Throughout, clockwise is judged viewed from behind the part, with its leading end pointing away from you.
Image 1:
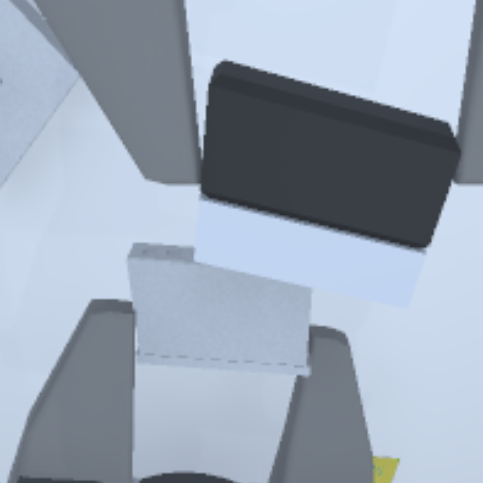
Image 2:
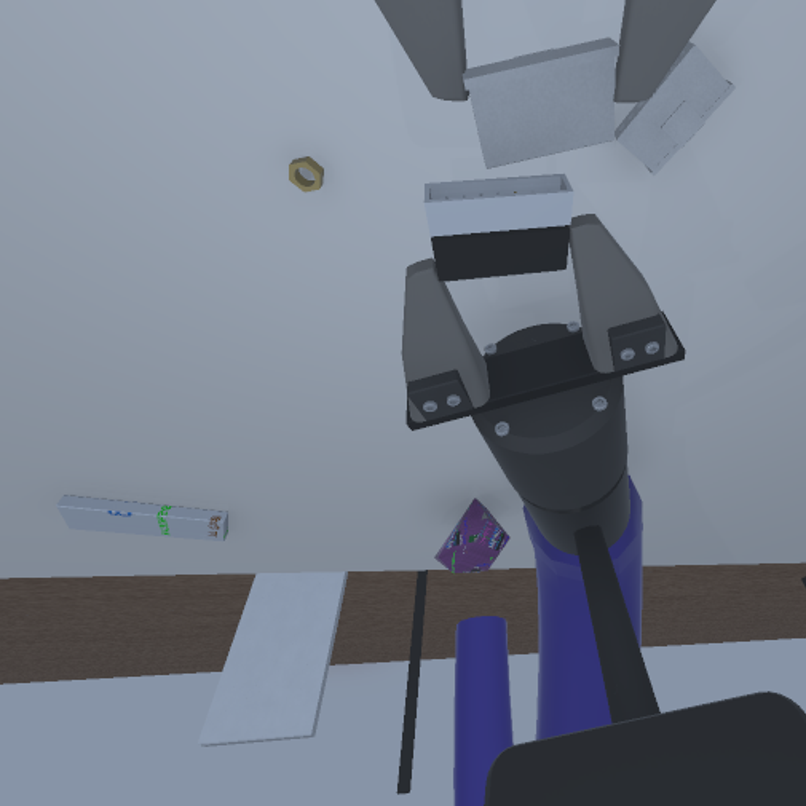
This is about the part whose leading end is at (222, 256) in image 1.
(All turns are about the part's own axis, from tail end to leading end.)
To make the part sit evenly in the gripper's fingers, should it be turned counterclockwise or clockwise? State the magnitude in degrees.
10.7 degrees clockwise
